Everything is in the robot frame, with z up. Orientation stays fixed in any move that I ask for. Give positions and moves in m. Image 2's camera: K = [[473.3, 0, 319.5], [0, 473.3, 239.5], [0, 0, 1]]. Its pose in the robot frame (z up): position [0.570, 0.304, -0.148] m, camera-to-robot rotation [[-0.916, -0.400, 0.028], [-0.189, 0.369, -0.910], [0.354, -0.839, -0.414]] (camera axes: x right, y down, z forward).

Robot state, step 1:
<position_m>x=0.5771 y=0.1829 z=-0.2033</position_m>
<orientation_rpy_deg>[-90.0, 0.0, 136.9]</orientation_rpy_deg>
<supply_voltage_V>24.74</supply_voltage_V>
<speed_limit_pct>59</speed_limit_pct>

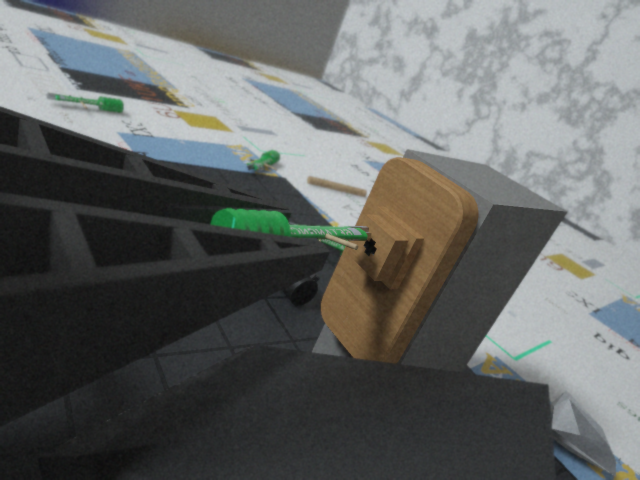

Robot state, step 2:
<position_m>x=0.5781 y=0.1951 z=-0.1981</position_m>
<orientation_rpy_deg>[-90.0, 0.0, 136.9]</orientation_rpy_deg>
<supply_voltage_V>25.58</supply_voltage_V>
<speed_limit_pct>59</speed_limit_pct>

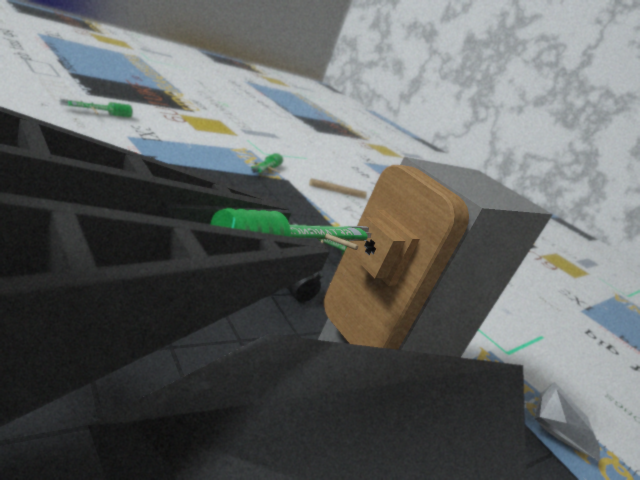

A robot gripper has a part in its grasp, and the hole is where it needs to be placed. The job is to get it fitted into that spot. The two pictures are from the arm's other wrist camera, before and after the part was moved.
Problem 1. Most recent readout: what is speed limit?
59%
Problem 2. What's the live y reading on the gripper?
0.1951 m
